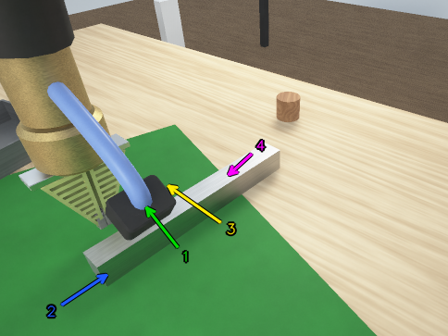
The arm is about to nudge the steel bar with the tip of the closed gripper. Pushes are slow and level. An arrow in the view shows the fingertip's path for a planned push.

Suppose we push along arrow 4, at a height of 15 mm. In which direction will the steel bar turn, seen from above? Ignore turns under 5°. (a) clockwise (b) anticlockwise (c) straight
c
